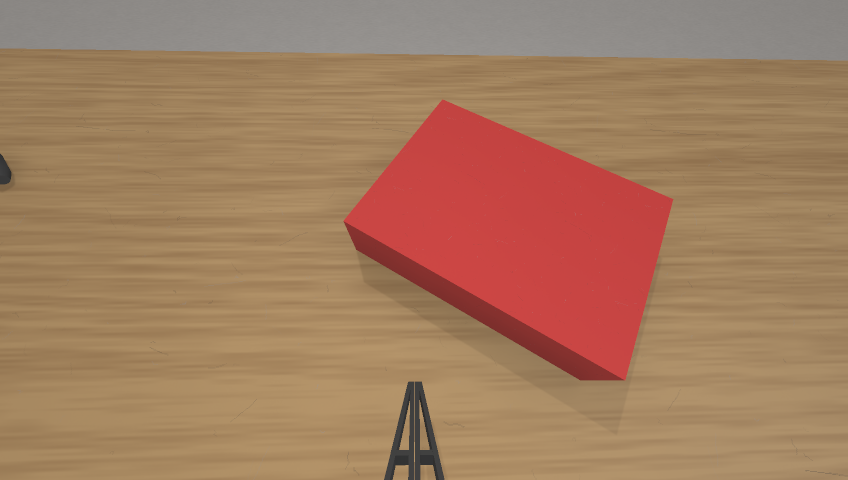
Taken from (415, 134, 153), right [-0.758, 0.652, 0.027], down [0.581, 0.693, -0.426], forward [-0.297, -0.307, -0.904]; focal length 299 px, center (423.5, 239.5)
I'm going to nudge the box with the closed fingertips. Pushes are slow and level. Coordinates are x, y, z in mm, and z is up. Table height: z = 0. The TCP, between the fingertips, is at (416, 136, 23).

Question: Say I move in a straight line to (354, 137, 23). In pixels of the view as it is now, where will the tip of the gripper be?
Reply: (523, 288)

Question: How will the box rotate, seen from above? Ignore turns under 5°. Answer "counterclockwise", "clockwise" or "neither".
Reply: counterclockwise
